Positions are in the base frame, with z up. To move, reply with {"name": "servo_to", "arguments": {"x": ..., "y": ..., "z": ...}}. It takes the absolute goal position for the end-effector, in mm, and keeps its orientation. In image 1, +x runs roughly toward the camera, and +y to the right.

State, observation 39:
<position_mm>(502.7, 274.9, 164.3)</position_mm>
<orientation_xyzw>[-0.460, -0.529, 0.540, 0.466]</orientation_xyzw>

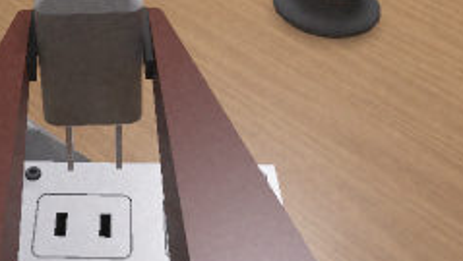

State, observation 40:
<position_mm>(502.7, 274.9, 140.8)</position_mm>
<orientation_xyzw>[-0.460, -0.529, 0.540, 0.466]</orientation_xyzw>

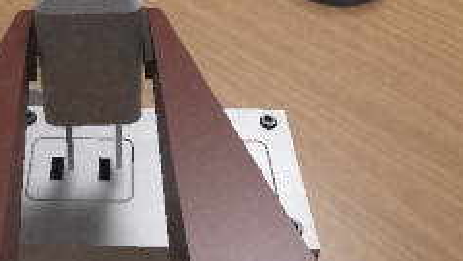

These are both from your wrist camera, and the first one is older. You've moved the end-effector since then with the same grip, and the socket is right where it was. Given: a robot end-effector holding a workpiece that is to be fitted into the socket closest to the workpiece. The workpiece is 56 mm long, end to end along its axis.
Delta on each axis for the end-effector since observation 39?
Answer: (0.0, 0.0, -23.5)
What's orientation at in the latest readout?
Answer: [-0.460, -0.529, 0.540, 0.466]
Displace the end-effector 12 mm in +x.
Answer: {"name": "servo_to", "arguments": {"x": 514.7, "y": 274.9, "z": 140.8}}
